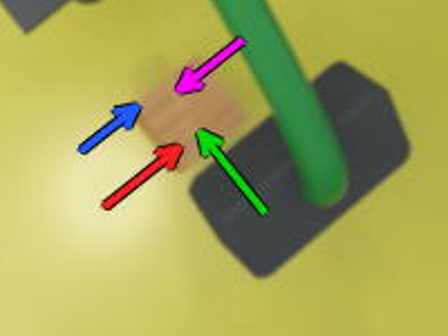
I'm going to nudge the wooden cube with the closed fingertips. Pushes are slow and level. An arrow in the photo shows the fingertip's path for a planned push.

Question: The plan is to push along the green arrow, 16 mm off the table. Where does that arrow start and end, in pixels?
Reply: From (263, 211) to (201, 133)

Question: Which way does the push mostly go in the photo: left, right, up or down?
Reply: up

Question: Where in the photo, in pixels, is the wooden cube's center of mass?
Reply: (187, 116)

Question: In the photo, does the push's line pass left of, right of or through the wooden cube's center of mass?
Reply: Through it

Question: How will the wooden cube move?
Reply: It slides along with almost no turn.
